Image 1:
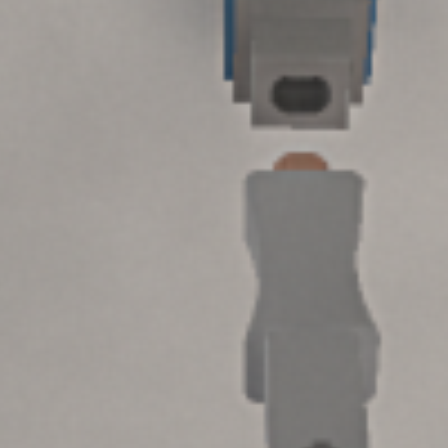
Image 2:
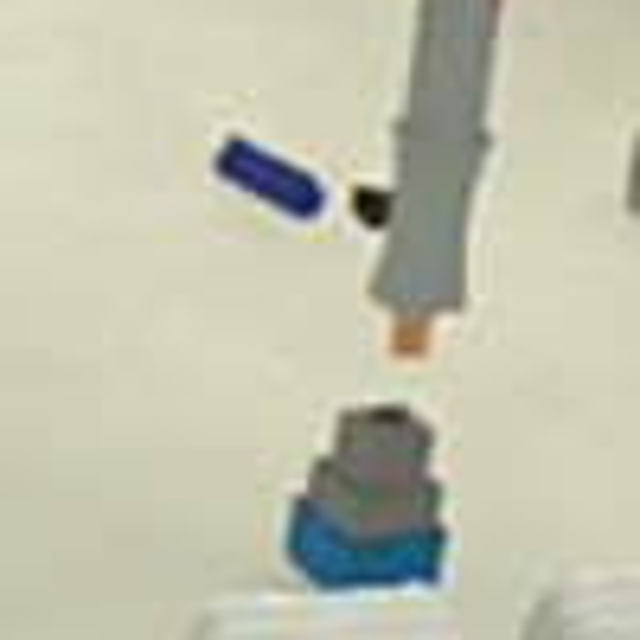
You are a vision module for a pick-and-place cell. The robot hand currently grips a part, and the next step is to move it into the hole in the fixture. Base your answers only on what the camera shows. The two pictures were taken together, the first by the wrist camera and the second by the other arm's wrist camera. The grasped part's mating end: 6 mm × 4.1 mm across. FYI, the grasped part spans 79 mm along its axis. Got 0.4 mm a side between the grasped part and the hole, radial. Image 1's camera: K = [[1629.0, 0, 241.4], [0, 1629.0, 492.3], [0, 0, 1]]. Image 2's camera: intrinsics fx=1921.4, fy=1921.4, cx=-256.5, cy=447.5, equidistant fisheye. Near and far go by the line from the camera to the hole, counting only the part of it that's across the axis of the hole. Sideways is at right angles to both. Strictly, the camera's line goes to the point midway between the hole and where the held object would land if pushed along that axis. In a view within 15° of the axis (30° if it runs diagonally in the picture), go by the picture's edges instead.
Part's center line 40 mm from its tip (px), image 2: (450, 72)
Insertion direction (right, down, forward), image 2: [-0.01, 0.89, 0.46]
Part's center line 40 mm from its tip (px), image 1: (314, 419)
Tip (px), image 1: (300, 168)
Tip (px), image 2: (407, 353)
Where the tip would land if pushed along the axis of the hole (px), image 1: (299, 111)
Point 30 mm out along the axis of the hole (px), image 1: (304, 262)
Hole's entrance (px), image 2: (388, 418)
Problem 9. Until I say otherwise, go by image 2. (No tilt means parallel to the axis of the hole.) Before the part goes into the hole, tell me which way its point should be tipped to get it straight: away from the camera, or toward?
Away
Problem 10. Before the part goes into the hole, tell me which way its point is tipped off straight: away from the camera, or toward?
Toward
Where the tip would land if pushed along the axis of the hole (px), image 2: (395, 424)
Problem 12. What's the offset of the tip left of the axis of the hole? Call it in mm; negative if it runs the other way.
-1.2
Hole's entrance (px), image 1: (301, 95)
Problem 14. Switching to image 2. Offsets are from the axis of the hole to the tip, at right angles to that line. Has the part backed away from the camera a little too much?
No
